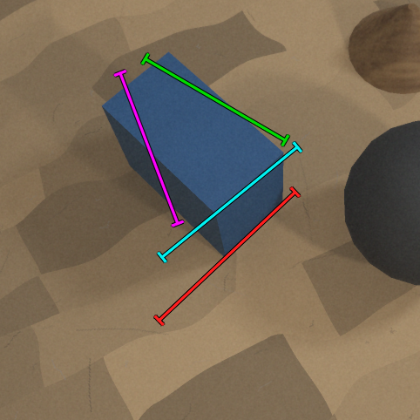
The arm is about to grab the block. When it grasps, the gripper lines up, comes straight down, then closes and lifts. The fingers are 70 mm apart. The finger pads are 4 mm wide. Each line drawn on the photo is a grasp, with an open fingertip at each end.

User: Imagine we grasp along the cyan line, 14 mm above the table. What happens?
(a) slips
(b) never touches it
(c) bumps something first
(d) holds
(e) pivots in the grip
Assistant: d
